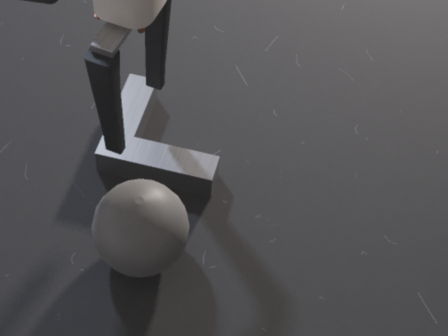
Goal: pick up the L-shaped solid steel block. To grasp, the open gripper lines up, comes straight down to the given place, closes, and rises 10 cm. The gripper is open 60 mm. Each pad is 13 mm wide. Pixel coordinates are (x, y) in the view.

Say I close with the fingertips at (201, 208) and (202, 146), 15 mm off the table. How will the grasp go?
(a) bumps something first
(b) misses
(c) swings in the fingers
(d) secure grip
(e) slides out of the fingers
c
